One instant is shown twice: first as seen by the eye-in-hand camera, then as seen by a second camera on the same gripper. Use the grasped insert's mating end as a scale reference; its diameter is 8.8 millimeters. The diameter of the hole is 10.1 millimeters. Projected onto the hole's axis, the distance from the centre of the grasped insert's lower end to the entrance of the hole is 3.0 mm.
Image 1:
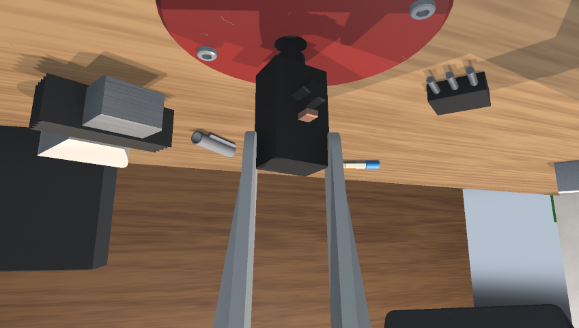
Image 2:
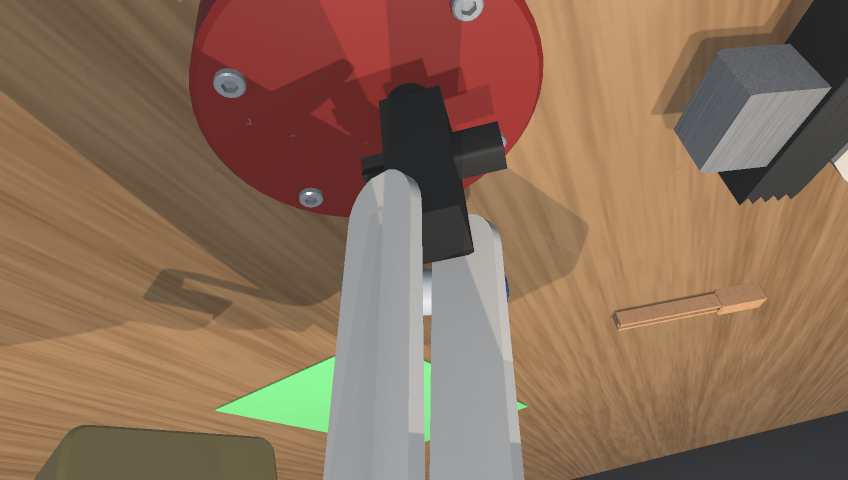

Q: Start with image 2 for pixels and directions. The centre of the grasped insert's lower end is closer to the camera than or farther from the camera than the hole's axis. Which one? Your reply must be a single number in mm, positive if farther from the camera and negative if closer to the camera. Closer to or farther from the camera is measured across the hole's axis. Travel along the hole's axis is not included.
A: -1.3
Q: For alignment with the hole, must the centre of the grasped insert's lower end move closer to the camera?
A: No
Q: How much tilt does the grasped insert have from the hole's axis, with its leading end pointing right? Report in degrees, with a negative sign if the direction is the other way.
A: 4
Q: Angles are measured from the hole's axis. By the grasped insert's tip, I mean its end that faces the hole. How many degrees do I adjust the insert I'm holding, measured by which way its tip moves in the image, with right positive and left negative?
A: -4°
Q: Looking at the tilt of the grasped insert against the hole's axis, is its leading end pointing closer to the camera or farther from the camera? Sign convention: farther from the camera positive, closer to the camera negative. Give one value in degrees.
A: -2
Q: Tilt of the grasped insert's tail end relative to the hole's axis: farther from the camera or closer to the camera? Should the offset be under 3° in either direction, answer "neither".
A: neither
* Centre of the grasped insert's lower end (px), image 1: x=290, y=57
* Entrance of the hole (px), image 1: x=290, y=44
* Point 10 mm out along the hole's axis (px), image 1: x=290, y=75
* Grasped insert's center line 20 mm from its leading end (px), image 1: x=291, y=117
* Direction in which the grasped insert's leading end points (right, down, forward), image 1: [-0.01, -0.96, 0.29]
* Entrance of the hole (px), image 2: x=408, y=101
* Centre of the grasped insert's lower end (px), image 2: x=416, y=104
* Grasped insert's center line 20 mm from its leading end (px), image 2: x=425, y=174
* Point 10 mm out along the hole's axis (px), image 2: x=415, y=131
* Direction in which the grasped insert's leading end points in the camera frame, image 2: [-0.10, -0.84, 0.53]
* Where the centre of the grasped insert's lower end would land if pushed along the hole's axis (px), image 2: x=414, y=95
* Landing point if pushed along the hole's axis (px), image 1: x=290, y=48
